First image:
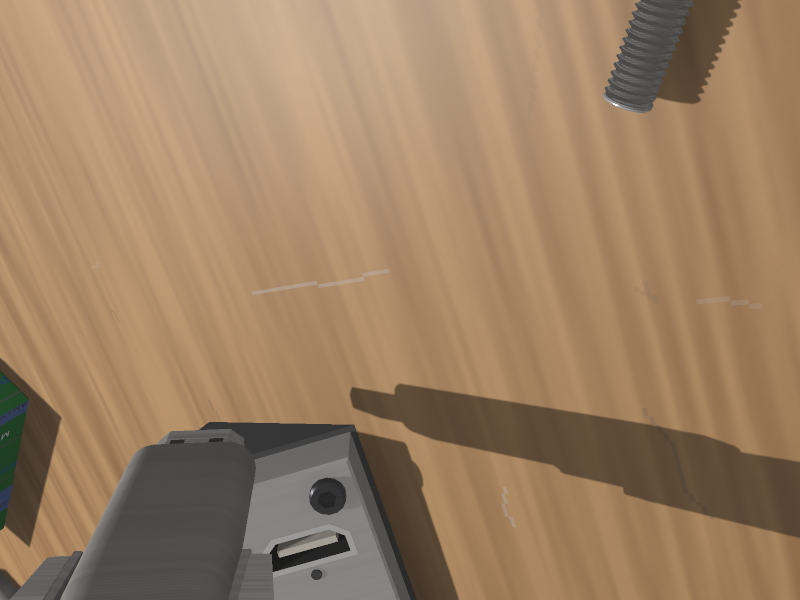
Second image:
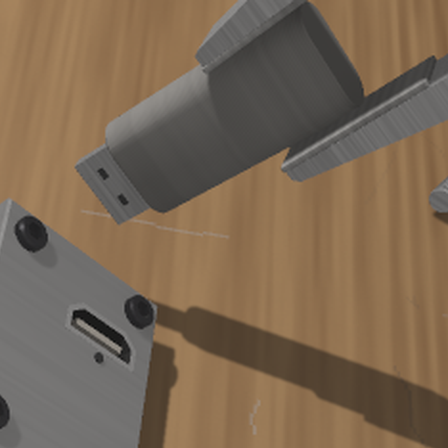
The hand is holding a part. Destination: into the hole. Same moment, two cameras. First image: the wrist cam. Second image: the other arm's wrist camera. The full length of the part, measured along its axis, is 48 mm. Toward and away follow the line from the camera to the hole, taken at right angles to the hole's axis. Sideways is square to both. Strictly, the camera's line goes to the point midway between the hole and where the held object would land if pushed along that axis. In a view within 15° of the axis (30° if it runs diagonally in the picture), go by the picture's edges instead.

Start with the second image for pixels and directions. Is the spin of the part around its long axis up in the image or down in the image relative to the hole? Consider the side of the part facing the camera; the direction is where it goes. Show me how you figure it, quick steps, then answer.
Across its leading end, its midline runs from (77,161) to (121,219)
Matched to the hole, that would run from (74,168) to (124,212)
So it's rolled about 17° up in the image
=> up

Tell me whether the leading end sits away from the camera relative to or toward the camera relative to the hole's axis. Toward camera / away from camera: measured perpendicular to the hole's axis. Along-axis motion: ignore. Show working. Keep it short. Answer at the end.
The second image: leading end at (99,190), hole at (102,334)
The first image: leading end at (201,441), hole at (306,549)
Let g be the gap along the axis, d the offset away from the second image's camera, and s the offset downward in the second image
s ≈ -22.6 mm
In the second image it looks 12.1 mm out along the axis: 0.78 g + 0.62 d + 0.05 s = 12.1
In the first image it looks -14.6 mm out along the axis: 0.57 g - 0.81 d + 0.12 s = -14.6
Solving: g = 3.4 mm, d = 17.1 mm
=> away

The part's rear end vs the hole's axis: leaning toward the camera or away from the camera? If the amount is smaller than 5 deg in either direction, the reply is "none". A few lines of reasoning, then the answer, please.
Leading end at (99,190)
30 mm back along its center line: (233,112)
If it were straight, that would be at (225,103)
The difference has a component of 3.1 px away from the camera
At about 2.94 px/mm, that's 3.1 / 2.94 = 1.1 mm
Its rear end leans asin(1.1 / 30) = 2° that way, so its leading end points toward the camera
=> none

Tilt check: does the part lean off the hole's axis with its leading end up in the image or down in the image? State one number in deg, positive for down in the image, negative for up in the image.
-4

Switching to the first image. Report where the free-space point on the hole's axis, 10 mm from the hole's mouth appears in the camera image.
(301,585)

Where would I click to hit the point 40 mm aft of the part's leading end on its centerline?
(150,595)

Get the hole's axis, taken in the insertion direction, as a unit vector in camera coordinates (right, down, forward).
[-0.02, -0.28, 0.96]

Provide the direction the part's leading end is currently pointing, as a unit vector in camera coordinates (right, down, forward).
[-0.09, -0.27, 0.96]

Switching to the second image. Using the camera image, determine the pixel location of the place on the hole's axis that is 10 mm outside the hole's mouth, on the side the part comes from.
(142,312)

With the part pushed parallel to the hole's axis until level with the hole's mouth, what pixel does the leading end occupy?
(87,198)

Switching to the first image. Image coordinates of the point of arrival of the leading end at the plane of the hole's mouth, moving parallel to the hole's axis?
(205,432)

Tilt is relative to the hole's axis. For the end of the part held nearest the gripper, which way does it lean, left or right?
right

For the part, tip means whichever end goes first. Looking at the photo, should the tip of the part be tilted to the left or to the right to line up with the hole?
To the right.

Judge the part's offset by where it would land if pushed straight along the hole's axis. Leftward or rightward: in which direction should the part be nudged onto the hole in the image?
Rightward

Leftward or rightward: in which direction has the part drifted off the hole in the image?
Leftward
